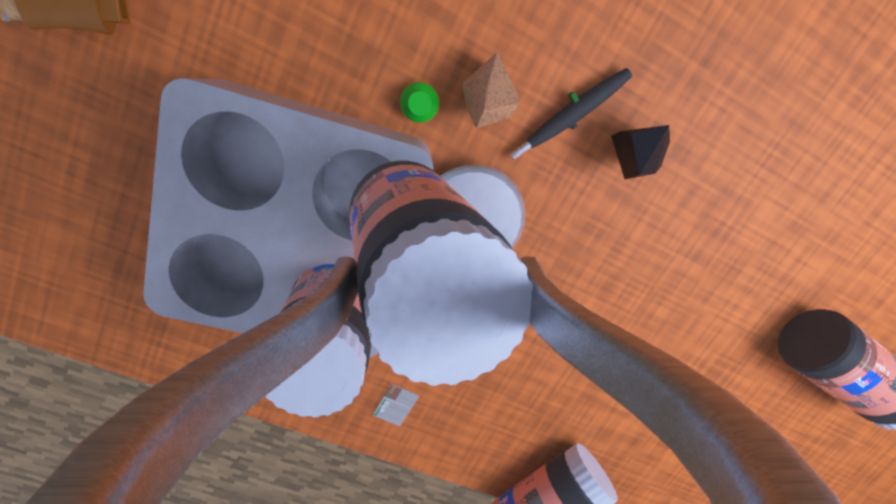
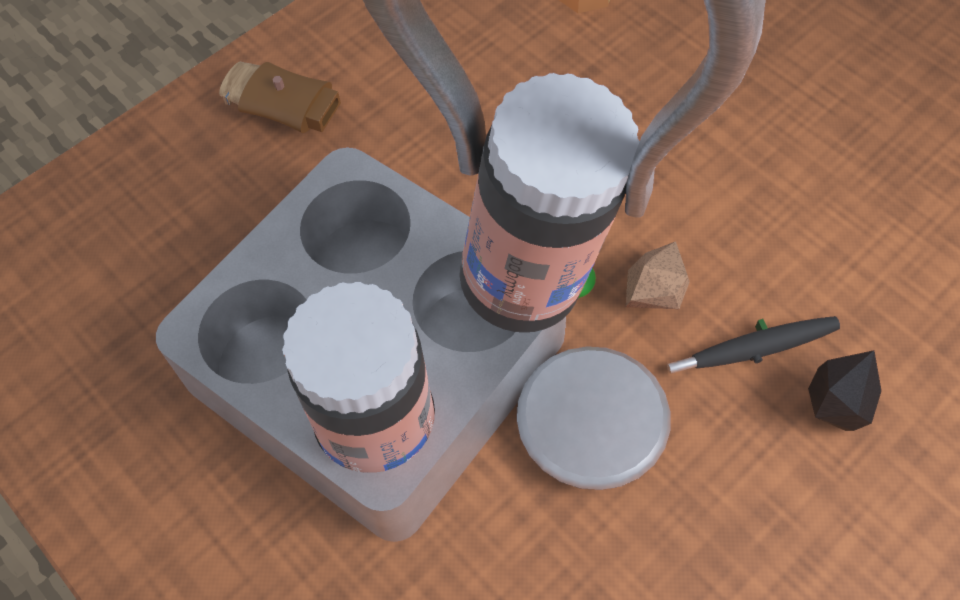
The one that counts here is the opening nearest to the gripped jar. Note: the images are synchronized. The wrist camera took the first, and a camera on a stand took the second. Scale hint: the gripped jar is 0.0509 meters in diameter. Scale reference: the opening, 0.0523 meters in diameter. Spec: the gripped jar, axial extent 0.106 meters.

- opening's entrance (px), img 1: (360, 197)
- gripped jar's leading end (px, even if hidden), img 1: (401, 211)
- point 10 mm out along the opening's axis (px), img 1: (358, 201)
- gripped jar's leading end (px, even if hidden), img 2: (519, 278)
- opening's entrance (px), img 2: (470, 299)
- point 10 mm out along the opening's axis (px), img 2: (469, 288)
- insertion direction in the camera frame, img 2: [0.04, 0.48, 0.87]
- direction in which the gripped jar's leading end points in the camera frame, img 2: [-0.11, 0.42, 0.90]
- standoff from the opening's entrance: 32.3 mm
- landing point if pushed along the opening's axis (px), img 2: (520, 314)
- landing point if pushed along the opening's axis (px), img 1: (403, 196)
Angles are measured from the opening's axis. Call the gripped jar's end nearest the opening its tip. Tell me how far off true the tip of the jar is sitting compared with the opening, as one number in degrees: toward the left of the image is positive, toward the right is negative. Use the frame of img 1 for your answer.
9.0°
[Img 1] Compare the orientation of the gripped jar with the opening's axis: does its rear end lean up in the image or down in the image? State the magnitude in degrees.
0.7° down
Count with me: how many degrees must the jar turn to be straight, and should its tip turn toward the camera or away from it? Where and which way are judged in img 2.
4.0 degrees, toward the camera.
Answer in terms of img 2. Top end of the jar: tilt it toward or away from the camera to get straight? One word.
away
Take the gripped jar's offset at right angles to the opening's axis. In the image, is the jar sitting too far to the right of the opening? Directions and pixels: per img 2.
Yes
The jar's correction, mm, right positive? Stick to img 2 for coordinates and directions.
-21.8 mm
